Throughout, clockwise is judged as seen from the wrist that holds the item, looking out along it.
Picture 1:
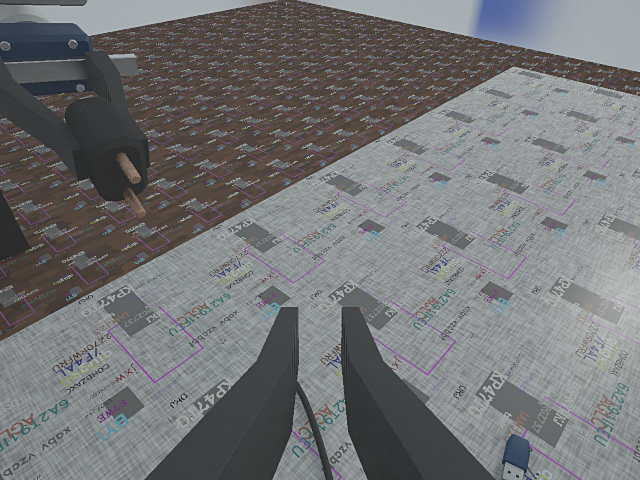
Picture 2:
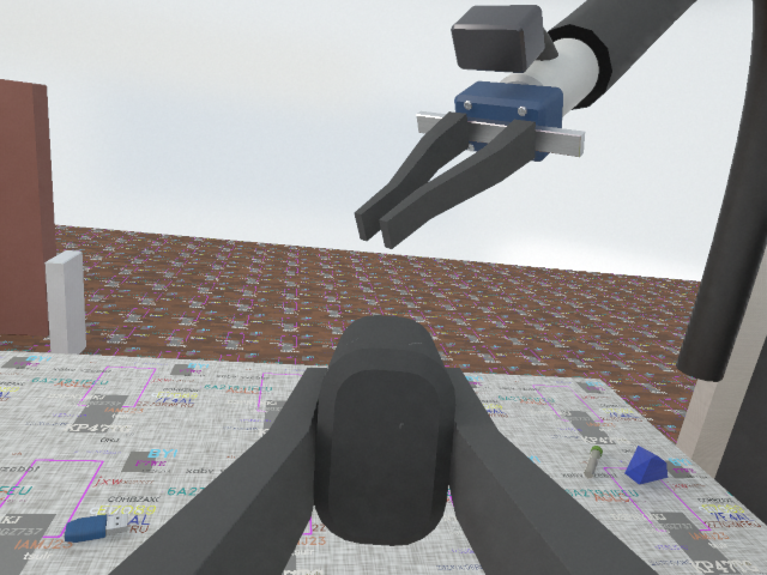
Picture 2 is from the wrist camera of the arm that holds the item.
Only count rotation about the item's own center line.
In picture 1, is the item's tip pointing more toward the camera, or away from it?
Toward
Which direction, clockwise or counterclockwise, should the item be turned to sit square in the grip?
Counterclockwise
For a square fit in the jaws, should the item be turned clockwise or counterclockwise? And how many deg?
Counterclockwise, 4°
